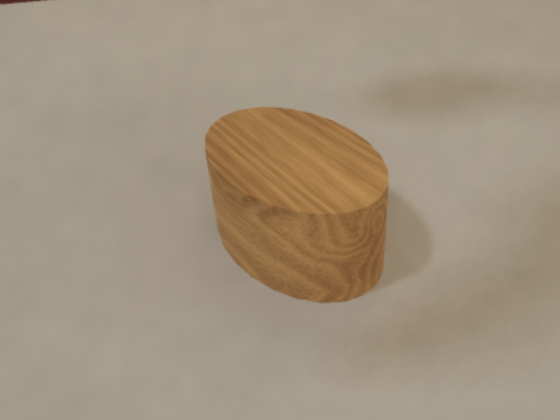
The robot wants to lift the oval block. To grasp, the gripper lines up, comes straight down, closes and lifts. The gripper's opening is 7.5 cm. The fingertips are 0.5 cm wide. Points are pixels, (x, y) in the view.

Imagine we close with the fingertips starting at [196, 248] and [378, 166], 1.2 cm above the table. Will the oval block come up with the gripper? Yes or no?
Yes
